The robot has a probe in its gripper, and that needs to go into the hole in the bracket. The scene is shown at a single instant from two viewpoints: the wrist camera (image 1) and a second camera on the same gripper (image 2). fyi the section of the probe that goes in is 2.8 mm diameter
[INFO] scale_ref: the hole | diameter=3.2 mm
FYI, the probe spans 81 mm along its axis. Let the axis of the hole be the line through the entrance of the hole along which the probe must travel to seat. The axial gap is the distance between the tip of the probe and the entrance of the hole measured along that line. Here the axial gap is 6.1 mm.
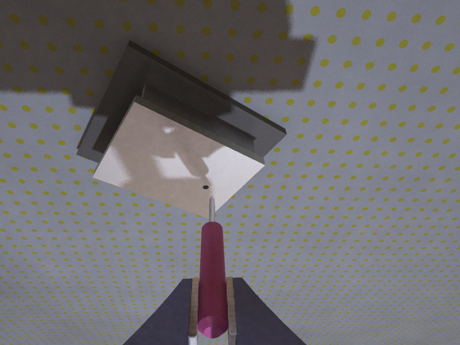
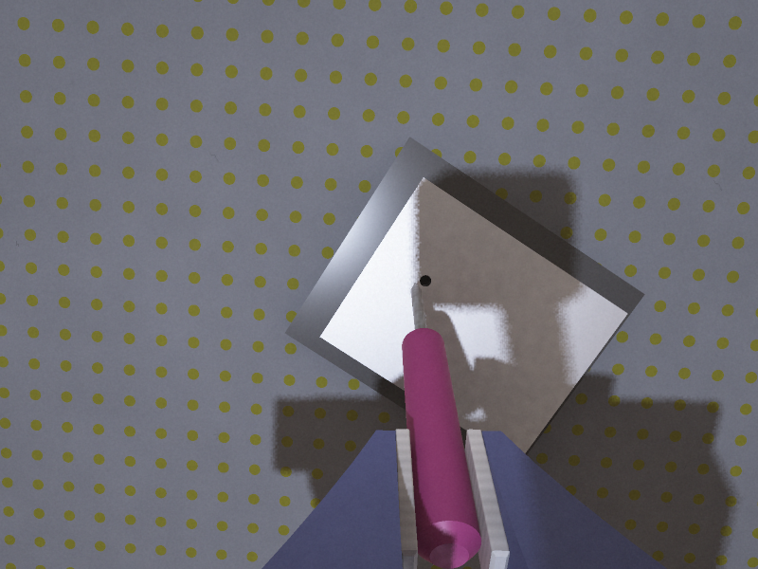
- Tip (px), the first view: x=211, y=196
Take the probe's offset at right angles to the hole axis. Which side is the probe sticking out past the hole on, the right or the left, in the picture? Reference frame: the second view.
left
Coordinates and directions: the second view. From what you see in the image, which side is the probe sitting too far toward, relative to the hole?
The left
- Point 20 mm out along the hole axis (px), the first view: x=205, y=218
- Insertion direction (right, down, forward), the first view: [-0.04, -0.75, 0.66]
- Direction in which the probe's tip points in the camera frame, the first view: [-0.04, -0.46, 0.89]
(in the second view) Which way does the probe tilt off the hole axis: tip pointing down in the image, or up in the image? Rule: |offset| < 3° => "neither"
Up
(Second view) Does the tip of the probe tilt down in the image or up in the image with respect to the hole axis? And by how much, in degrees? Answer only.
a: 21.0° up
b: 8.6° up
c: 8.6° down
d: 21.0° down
a
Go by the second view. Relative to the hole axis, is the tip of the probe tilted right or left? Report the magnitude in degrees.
Left, 0.5°
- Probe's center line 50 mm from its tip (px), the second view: x=430, y=405
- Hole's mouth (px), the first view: x=205, y=187
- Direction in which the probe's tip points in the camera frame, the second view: [0.01, -0.49, 0.87]
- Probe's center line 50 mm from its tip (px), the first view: x=212, y=261
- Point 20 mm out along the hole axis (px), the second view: x=431, y=289
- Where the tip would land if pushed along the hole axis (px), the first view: x=211, y=187
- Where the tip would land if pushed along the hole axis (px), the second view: x=414, y=281
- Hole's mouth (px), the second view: x=425, y=280
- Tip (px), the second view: x=415, y=283
